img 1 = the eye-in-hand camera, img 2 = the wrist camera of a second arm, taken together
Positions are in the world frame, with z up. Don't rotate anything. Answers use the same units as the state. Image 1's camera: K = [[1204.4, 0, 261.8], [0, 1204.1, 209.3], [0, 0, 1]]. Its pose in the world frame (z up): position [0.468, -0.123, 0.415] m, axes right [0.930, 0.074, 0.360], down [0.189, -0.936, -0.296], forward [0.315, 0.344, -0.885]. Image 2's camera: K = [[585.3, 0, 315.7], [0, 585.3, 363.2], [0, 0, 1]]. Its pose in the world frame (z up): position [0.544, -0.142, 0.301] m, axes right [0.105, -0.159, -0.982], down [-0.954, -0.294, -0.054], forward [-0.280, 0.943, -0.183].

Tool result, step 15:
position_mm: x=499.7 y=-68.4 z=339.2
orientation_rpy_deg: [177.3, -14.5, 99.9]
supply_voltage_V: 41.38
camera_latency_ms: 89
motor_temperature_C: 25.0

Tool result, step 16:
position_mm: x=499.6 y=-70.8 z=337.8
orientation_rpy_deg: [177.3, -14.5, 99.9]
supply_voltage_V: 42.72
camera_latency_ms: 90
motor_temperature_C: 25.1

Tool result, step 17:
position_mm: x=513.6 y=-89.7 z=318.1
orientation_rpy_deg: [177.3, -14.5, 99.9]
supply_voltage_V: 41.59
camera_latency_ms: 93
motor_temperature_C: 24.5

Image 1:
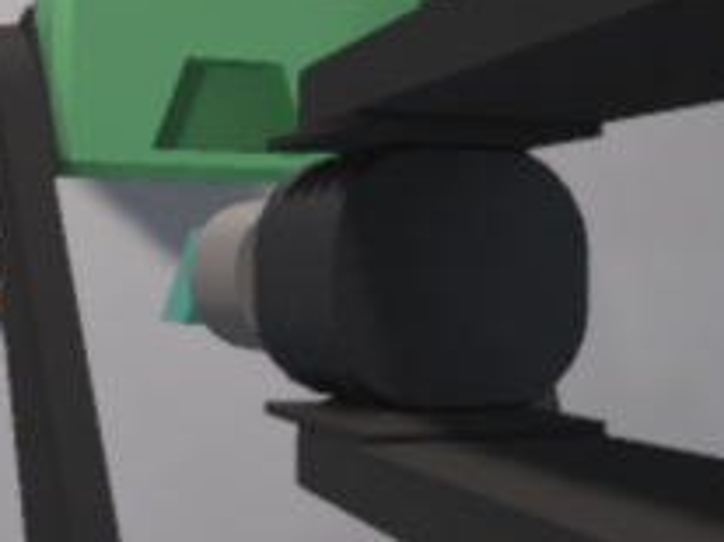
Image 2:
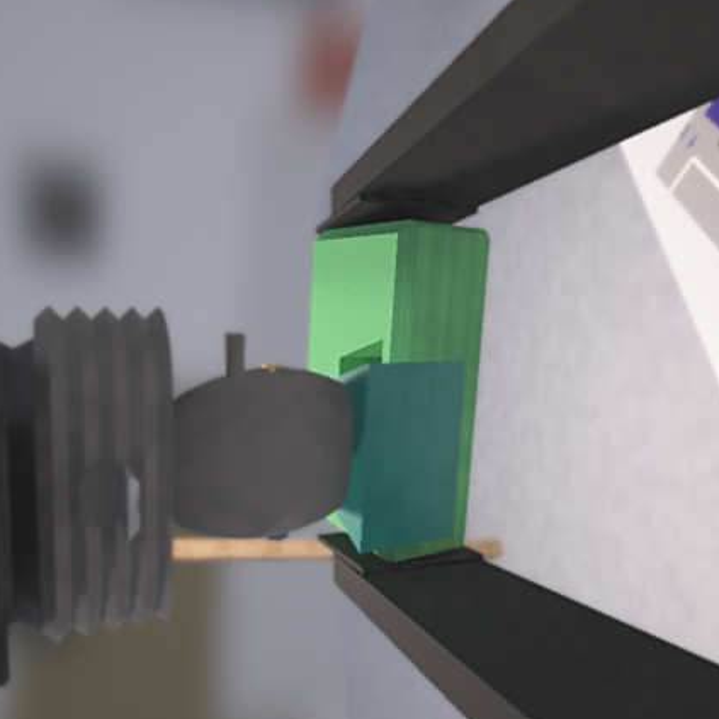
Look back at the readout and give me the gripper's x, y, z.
x=513.6 y=-89.7 z=318.1
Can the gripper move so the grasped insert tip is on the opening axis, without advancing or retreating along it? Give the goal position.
x=509.8 y=-69.0 z=325.2
